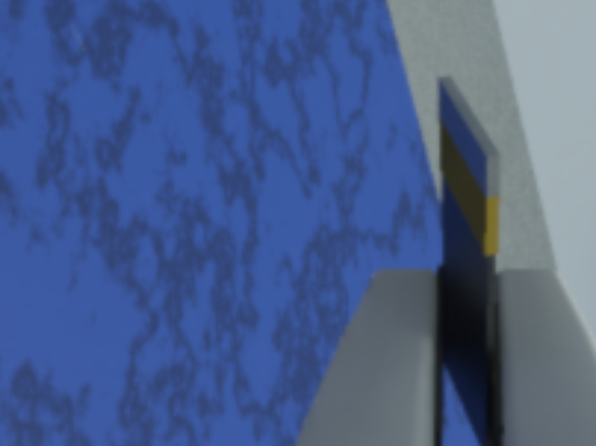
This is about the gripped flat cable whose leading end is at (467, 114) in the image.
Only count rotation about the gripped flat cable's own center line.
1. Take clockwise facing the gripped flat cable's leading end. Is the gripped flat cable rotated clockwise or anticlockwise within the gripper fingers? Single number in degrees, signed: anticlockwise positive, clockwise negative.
18
